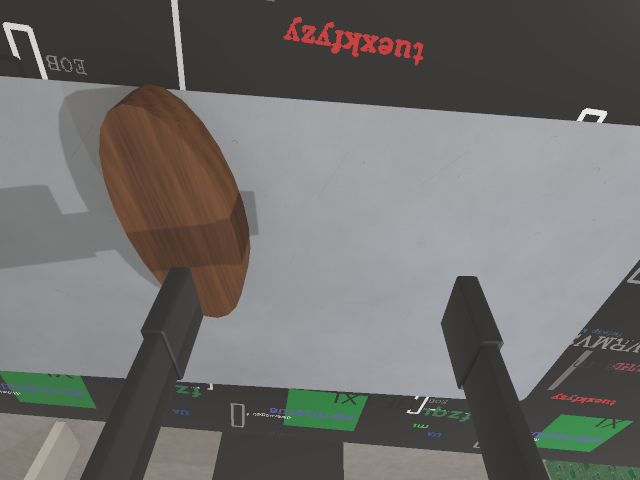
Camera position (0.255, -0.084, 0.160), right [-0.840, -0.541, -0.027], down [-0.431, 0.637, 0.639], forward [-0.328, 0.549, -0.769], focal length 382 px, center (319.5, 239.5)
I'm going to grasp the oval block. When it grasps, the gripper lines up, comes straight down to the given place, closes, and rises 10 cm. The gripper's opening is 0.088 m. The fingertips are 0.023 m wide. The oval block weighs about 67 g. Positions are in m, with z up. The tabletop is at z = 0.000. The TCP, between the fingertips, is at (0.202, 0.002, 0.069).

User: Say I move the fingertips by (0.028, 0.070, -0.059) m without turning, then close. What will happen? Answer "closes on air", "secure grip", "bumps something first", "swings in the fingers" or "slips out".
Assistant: secure grip
